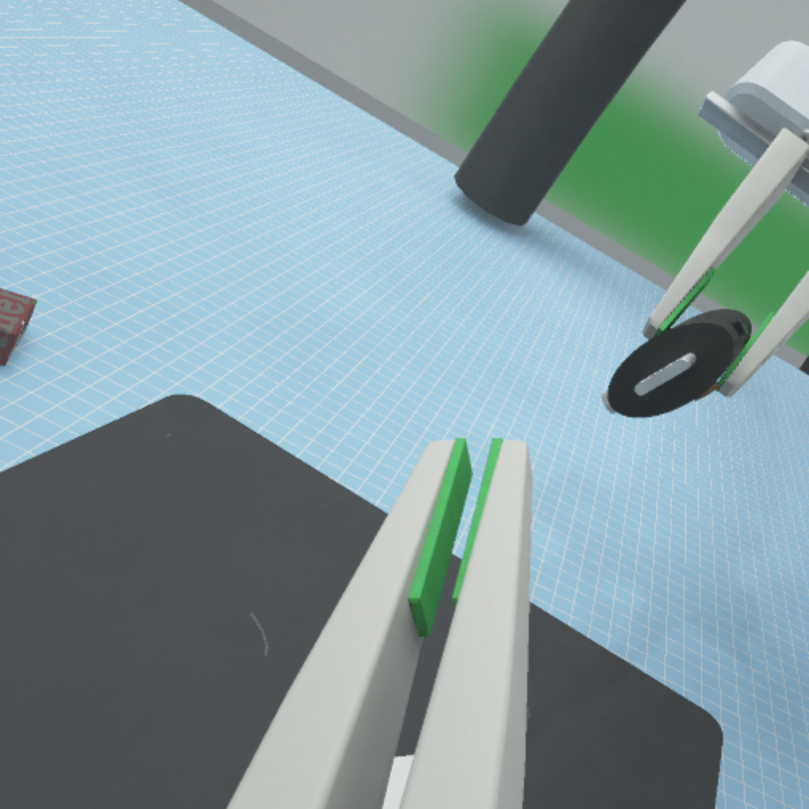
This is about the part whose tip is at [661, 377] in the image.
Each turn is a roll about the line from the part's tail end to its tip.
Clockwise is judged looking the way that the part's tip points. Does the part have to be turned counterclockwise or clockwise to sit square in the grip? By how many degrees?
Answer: 23 degrees clockwise
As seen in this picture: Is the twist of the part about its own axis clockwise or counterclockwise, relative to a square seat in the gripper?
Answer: clockwise
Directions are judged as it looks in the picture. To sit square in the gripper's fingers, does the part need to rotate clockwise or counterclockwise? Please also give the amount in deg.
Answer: 23 degrees counterclockwise
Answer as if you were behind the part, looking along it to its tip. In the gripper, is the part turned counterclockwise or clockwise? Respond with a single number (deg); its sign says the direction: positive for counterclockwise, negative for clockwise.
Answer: +23
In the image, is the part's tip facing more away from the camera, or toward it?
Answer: toward
